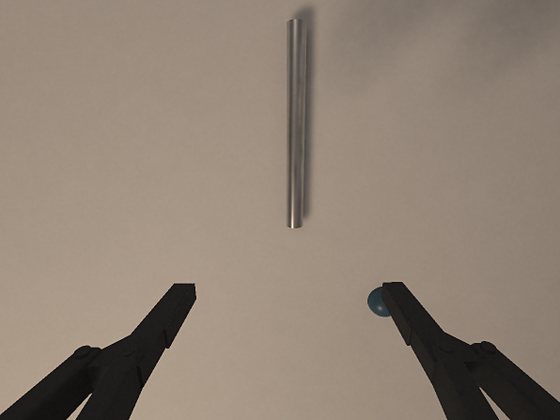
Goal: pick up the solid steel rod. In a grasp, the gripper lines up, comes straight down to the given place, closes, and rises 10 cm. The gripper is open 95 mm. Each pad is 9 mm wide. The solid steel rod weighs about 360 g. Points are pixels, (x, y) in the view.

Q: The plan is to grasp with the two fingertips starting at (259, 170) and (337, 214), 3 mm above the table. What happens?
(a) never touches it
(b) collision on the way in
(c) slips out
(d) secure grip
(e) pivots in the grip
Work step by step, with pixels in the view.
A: Way in: clear.
The fingers overlap it by 14 mm from their tips.
Width at the pads: 25 mm
Once gripped, the pads press on it about 20° from head-on.
Weight: about 360 g
Center of mass: (295, 134), 57 mm horizontally from the middle of where it's gripped
That's more twist than the pads can resist.
Answer: e
